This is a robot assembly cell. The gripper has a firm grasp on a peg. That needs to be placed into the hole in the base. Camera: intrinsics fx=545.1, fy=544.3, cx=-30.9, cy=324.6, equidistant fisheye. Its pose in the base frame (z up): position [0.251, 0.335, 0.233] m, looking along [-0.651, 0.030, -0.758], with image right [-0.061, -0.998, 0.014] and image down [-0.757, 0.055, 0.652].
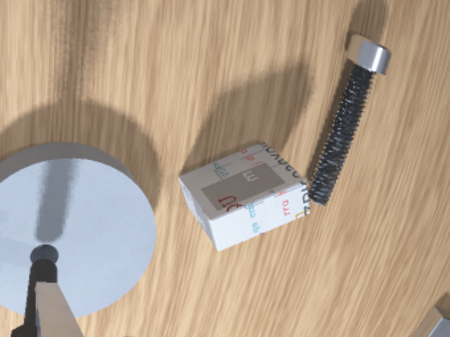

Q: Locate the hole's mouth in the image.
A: (44, 256)

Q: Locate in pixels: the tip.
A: (43, 271)

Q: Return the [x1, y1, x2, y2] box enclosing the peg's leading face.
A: [30, 258, 57, 283]

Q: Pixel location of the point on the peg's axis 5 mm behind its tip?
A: (43, 276)

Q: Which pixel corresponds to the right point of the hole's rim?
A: (58, 253)

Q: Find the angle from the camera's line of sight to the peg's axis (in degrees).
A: 24.8 degrees

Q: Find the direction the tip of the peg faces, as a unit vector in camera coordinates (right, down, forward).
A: [0.15, -0.51, 0.85]

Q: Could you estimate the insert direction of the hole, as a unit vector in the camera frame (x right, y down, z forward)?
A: [-0.01, -0.65, 0.76]

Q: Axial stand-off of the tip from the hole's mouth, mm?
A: 10.3 mm

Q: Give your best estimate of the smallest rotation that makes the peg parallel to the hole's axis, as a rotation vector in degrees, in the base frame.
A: [9, -10, 0]

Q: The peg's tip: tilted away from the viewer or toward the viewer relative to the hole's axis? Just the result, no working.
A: Away

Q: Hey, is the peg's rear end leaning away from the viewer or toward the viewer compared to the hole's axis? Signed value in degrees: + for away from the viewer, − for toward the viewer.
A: -11.9

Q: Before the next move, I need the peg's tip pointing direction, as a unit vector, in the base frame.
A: [-0.18, -0.15, -0.97]

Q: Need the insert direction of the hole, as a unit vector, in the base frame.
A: [0.00, 0.00, -1.00]
